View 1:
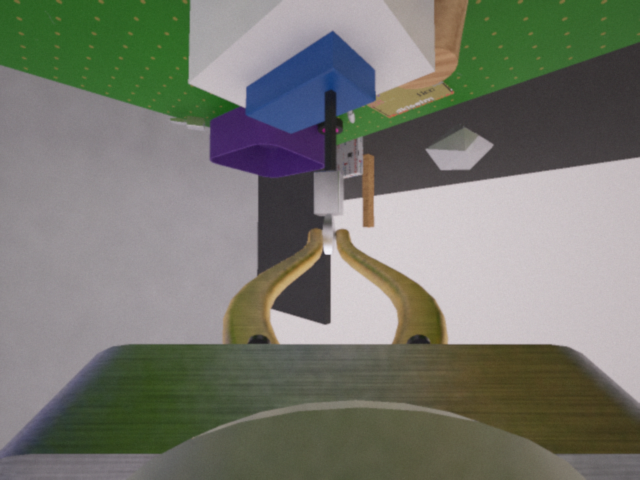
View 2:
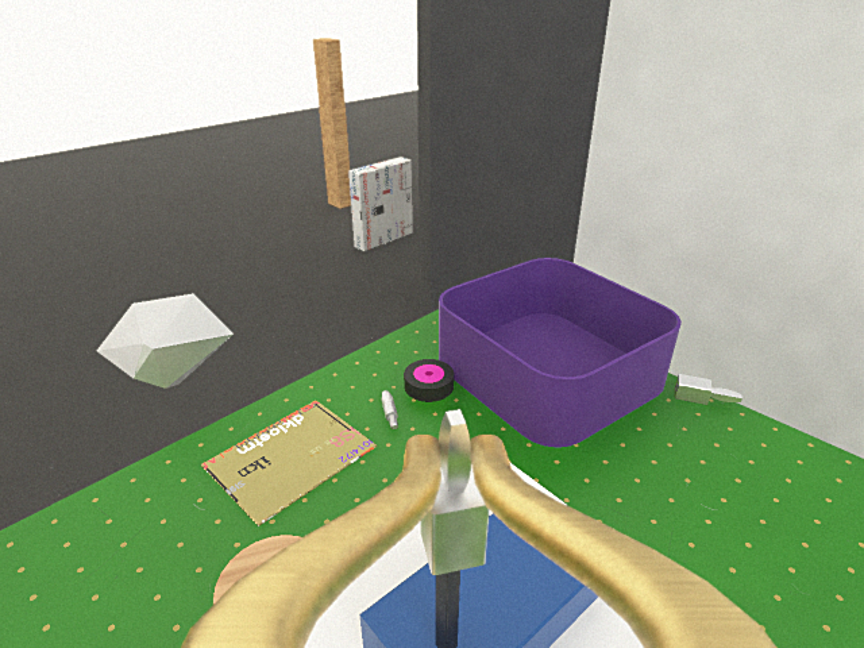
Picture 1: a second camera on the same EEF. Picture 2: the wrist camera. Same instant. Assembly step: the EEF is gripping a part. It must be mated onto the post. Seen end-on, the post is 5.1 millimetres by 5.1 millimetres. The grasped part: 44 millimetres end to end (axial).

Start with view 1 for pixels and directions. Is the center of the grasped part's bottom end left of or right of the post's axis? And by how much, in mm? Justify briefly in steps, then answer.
Leading end at (329, 174), post at (330, 171)
Gap along the axis ≈ 2.0 mm
Pushed straight on, it lands at (329, 170)
Its miss has a component of 1.5 px left
Scale that way ≈ 1.82 px/mm
Offset = 1.5 / 1.82 = 0.8 mm
Final answer: Left, 0.8 mm
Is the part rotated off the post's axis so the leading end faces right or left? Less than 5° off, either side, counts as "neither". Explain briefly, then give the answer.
Leading end at (329, 174)
30 mm back along its center line: (329, 229)
If it were straight, that would be at (329, 229)
The difference has a component of 0.0 px right
At about 1.84 px/mm, that's 0.0 / 1.84 = 0.0 mm
Its rear end leans asin(0.0 / 30) = 0° that way
Final answer: neither
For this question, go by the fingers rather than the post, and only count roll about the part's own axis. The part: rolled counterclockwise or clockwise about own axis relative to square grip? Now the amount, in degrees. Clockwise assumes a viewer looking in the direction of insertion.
Counterclockwise, 13°
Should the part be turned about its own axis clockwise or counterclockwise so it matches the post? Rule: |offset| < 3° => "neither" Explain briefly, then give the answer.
Across its leading end, its midline runs from (316, 175) to (341, 173)
Matched to the post, that would run from (319, 176) to (339, 172)
So it's rolled about 27° clockwise
Final answer: Counterclockwise
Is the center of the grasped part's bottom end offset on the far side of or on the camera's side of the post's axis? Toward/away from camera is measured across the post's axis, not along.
Camera's side
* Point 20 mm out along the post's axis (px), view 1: (330, 207)
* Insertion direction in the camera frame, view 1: [0.00, -1.00, 0.04]
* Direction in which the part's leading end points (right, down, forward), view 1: [0.00, -1.00, 0.04]
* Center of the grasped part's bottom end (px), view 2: (452, 547)
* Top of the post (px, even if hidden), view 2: (448, 549)
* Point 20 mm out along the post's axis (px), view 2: (449, 495)
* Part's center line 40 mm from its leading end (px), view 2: (455, 429)
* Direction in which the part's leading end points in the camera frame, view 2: [0.00, 0.85, 0.52]
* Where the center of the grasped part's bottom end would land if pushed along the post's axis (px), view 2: (451, 552)
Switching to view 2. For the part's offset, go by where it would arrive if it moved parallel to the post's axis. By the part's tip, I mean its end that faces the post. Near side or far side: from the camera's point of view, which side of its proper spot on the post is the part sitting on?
Near side
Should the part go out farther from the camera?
Yes
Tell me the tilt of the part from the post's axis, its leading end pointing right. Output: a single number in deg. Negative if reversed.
0
